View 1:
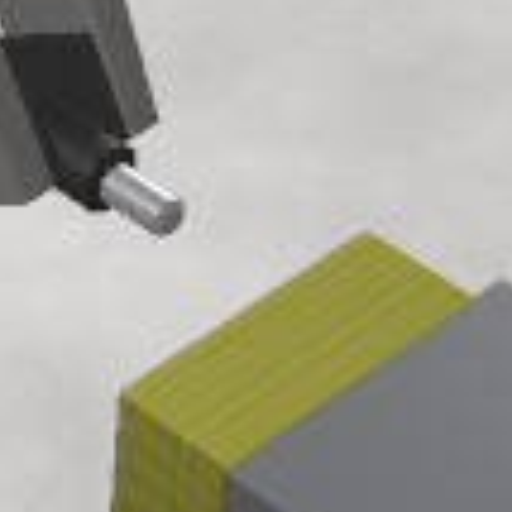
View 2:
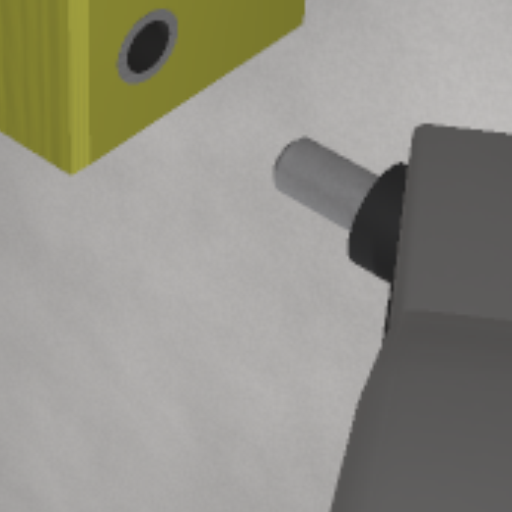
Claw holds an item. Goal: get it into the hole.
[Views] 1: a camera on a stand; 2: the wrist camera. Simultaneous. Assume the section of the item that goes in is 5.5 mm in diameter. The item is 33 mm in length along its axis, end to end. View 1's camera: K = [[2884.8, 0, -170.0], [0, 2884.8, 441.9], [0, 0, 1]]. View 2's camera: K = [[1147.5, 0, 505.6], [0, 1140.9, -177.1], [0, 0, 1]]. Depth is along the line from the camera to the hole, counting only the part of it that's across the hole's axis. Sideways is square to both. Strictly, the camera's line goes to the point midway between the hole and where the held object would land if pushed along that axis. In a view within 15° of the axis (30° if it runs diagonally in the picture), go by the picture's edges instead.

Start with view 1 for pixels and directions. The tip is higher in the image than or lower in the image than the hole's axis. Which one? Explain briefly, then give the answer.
Tip at [173, 221], hole at [286, 325]
Gap along the axis ≈ 20.9 mm
Pushed straight in, it lands at [298, 302]
Its miss has a component of 25.7 px toward the top of the picture
Scale that way ≈ 8.3 px/mm
Offset = 25.7 / 8.3 = 3.1 mm
=> higher
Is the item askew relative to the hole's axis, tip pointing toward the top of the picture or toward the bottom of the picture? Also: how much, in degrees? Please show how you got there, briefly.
Tip at [173, 221]
20 mm back along its center line: [60, 147]
If it were straight, that would be at [60, 147]
The difference has a component of 0.0 px toward the bottom of the picture
At about 7.82 px/mm, that's 0.0 / 7.82 = 0.0 mm
Its back end leans asin(0.0 / 20) = 0° that way
=> 0°
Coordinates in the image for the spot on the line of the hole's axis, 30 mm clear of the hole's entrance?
[110, 209]
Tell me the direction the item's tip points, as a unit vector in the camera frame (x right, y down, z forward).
[0.66, 0.51, -0.55]
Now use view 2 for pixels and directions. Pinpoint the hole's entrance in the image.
[148, 46]
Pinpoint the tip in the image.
[286, 160]
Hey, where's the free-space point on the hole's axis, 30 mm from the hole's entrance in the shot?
[381, 172]
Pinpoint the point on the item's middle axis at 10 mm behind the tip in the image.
[371, 207]
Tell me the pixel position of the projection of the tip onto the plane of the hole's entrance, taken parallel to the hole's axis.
[129, 72]
